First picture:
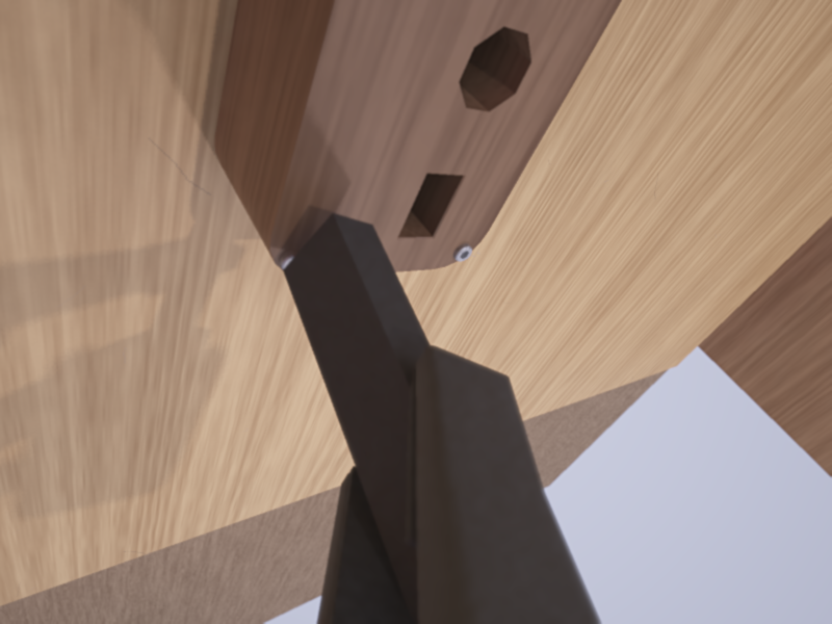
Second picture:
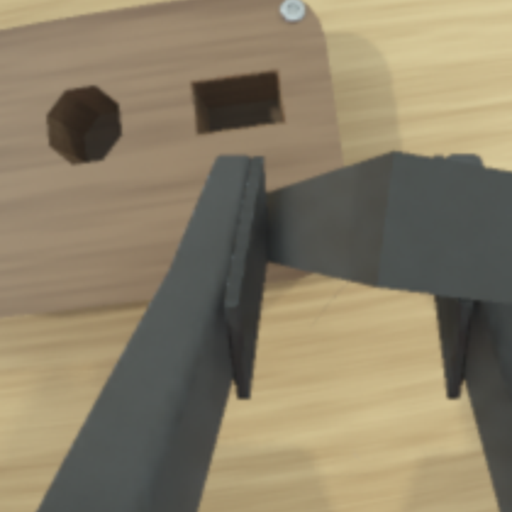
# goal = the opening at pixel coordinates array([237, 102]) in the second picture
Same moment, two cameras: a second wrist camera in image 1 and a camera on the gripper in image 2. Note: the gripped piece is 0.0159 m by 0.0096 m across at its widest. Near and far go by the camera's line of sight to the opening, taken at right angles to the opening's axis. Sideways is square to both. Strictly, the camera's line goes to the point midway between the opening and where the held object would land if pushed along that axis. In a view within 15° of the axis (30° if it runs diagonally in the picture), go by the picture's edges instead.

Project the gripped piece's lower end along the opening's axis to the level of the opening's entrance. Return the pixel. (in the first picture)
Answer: [316, 229]

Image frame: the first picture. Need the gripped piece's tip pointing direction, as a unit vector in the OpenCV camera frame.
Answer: [-0.39, -0.82, 0.41]

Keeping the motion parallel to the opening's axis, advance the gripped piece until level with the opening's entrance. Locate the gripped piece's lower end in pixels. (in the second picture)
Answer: [283, 233]

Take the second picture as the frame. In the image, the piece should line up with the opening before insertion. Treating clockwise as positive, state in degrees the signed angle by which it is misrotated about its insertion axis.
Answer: +16°

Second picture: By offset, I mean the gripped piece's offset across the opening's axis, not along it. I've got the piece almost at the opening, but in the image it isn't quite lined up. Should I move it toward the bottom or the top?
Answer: top

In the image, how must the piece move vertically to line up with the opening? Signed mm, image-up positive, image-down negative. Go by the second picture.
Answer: +24 mm

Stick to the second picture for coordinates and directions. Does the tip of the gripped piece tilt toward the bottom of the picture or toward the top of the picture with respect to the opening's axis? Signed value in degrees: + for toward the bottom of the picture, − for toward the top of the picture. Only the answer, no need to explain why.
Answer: -1

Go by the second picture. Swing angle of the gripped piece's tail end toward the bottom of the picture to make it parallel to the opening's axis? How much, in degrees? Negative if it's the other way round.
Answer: -1

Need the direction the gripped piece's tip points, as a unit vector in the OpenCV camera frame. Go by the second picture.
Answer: [-0.24, 0.05, 0.97]

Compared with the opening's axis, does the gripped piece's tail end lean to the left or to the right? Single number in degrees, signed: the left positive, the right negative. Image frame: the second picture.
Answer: -10

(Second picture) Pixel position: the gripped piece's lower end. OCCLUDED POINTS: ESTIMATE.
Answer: [283, 233]

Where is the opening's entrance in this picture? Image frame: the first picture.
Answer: [430, 208]

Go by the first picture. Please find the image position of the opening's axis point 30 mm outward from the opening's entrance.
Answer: [513, 307]

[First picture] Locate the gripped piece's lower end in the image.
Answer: [327, 247]

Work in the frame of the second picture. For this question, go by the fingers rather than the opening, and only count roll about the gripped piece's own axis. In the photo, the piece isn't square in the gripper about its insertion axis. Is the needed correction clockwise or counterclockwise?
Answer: Counterclockwise

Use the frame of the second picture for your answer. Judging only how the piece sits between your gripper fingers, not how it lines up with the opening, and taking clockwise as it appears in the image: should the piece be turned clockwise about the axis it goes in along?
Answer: No

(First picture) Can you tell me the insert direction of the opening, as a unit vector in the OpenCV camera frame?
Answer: [-0.50, -0.71, 0.50]

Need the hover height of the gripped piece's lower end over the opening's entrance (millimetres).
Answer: 5 mm

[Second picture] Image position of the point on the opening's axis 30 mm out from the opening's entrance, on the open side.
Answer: [225, 67]

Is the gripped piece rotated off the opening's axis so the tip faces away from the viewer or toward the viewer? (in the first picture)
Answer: toward

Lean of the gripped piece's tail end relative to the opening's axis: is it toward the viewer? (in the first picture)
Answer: no
